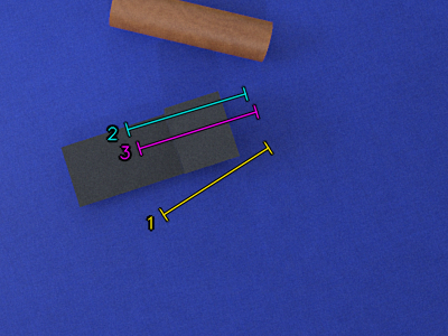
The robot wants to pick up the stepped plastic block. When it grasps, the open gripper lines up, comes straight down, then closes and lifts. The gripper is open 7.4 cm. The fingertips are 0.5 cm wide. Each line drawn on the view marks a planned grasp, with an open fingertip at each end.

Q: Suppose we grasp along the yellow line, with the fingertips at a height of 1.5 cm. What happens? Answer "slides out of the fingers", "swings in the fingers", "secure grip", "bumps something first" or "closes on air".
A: closes on air
